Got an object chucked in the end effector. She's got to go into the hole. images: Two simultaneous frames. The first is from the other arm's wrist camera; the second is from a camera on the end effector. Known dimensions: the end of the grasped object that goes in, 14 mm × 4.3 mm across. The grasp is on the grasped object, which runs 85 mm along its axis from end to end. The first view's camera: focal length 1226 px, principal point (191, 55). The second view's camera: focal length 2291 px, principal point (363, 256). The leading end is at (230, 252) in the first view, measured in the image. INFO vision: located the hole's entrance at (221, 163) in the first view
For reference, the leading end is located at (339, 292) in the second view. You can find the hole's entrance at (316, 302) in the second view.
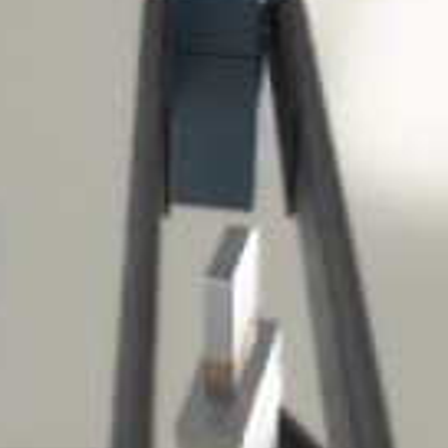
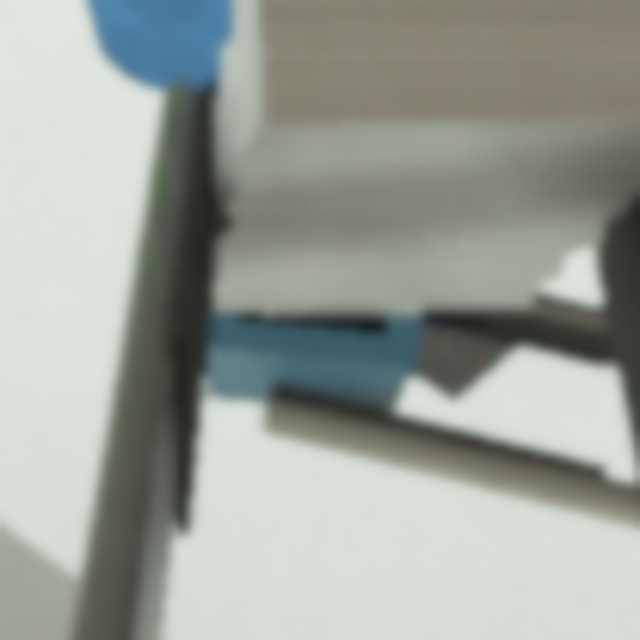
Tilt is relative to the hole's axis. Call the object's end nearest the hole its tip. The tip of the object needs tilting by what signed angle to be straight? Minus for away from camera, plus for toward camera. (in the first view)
+3°

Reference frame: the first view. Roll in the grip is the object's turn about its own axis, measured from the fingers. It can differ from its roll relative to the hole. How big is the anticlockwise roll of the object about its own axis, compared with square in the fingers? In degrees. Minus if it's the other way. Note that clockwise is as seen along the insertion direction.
2

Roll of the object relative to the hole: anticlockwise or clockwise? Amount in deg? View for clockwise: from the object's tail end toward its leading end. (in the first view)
Anticlockwise, 7 deg

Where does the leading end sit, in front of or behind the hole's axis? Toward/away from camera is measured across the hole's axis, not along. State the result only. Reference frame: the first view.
In front
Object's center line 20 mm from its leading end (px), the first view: (230, 358)
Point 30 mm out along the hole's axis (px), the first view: (217, 323)
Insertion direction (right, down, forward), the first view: [0.01, -0.86, -0.51]
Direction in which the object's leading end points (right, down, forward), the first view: [-0.02, -0.89, -0.46]
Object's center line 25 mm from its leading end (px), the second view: (368, 241)
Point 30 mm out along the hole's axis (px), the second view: (329, 232)
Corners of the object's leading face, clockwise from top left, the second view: (265, 271), (411, 269), (412, 313), (267, 315)
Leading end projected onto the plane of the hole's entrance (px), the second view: (332, 321)
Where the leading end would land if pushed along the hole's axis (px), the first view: (232, 172)

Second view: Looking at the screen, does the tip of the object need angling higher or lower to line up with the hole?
Lower

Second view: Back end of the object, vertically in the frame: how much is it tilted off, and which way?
2°, down
